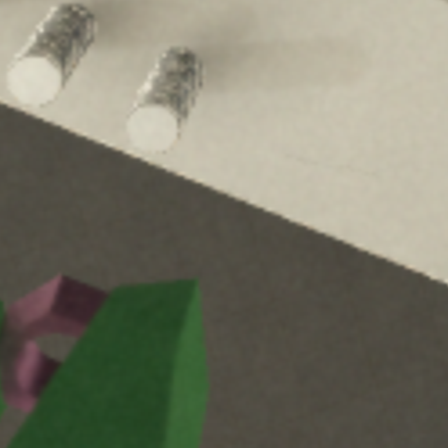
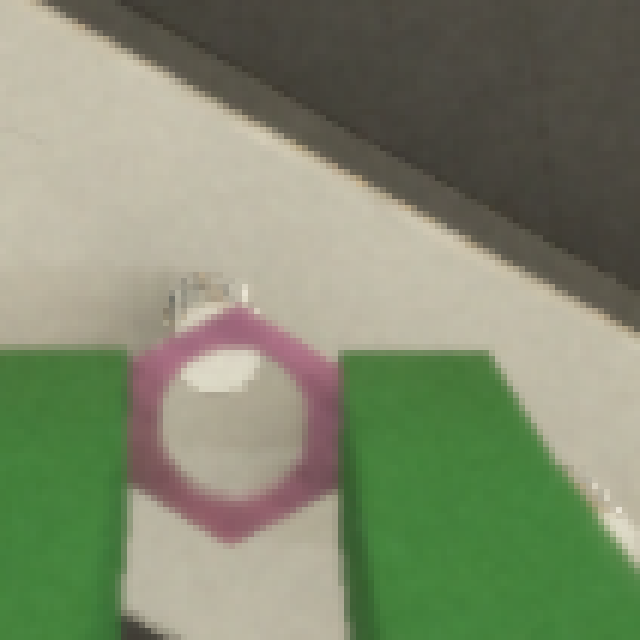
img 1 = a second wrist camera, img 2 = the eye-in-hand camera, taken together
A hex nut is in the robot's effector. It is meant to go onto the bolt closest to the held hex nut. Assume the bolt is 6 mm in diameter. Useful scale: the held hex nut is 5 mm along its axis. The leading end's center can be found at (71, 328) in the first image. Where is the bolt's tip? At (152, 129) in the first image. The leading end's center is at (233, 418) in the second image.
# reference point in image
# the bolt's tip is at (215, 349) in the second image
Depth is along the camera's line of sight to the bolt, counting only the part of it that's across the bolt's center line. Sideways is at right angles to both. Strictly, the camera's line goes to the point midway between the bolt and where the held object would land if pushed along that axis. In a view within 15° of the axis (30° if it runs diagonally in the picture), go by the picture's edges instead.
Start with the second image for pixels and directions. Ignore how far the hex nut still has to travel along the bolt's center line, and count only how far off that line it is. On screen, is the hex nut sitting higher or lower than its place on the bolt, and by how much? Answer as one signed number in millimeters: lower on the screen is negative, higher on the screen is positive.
+1.9 mm
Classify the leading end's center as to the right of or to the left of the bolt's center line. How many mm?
0.0 mm
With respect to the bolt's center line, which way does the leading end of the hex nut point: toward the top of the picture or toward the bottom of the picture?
Down
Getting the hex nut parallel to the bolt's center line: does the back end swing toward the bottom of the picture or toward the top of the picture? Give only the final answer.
Down
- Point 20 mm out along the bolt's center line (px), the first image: (109, 220)
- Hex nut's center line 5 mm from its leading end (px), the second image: (233, 425)
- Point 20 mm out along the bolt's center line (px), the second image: (224, 405)
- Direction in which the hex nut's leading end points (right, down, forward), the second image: [0.01, 0.02, 1.00]
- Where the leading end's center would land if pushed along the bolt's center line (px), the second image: (216, 318)
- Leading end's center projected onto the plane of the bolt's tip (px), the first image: (154, 146)
